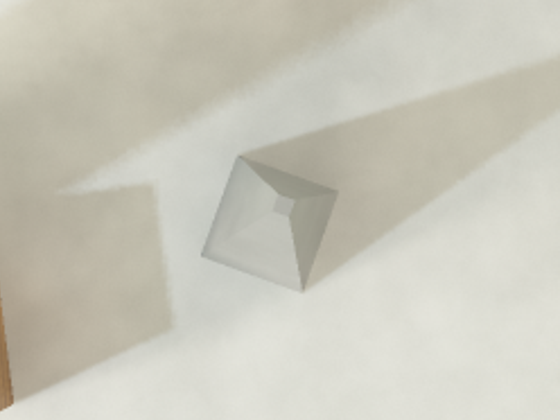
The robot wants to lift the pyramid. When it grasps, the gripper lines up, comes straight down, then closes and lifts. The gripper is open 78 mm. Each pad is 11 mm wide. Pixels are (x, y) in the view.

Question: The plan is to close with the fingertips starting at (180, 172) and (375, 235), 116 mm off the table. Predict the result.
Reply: It's held firmly, and lifts cleanly.
